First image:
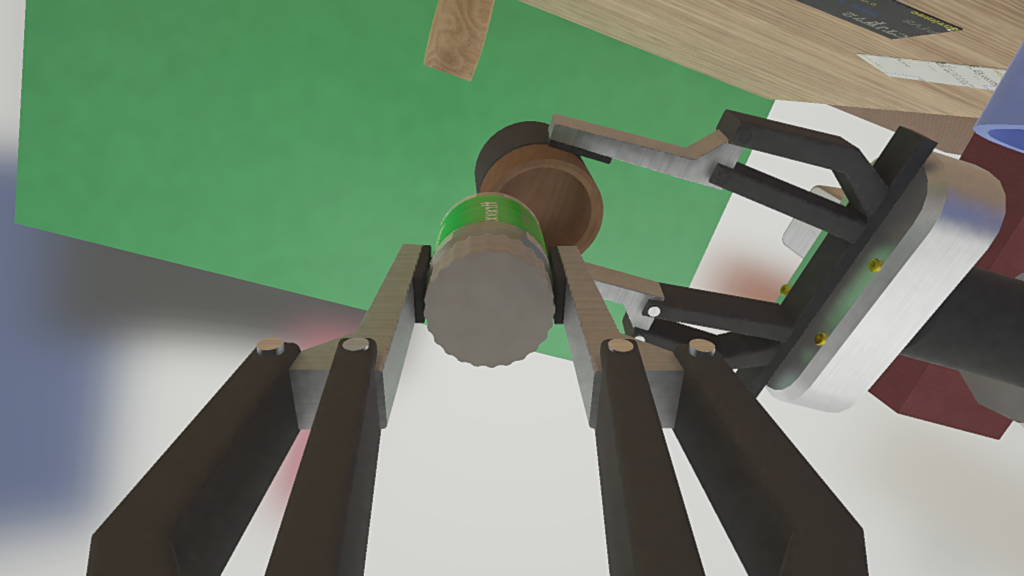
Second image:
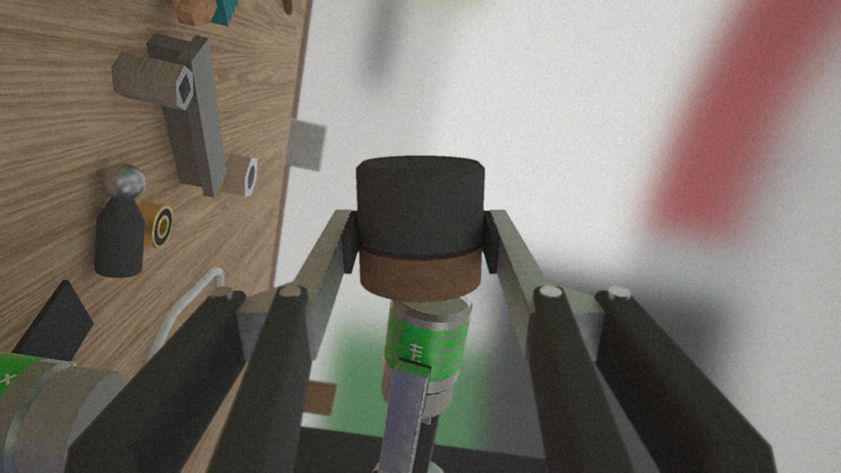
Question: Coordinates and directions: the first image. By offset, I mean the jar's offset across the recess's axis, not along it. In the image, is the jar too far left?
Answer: Yes
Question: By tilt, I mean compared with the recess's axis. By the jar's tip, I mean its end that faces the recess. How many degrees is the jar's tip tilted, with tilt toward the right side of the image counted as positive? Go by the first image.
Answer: 2°
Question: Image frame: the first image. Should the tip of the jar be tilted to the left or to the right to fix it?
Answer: The tip should be tilted to the left.
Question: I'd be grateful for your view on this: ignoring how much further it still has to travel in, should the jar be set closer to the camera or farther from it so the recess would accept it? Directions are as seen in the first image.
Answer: farther
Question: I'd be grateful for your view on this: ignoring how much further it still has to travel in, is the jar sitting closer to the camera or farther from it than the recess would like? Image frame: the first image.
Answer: closer
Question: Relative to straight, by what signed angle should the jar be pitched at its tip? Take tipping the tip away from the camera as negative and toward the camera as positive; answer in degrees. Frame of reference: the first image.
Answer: +10°
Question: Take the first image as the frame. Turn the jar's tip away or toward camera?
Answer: toward
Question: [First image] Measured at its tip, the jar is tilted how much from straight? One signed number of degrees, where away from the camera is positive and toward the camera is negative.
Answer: +10°
